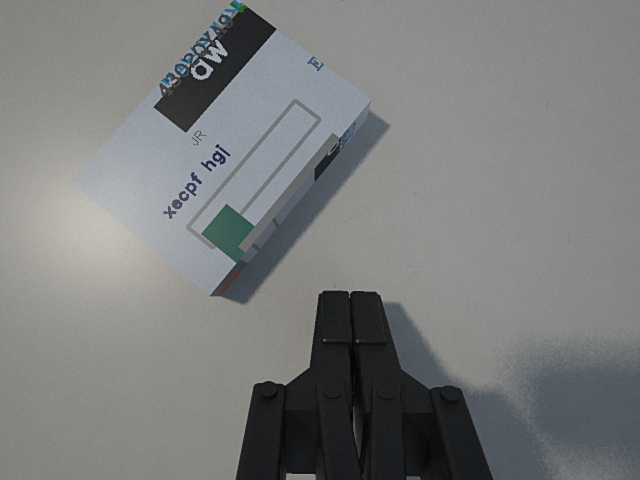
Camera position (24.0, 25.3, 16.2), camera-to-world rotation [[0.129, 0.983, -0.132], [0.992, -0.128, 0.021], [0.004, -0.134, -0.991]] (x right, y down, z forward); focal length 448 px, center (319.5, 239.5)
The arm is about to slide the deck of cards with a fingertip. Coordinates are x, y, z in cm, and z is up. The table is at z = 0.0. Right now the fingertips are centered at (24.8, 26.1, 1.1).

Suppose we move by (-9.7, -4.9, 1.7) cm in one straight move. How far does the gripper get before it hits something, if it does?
About 3.4 cm
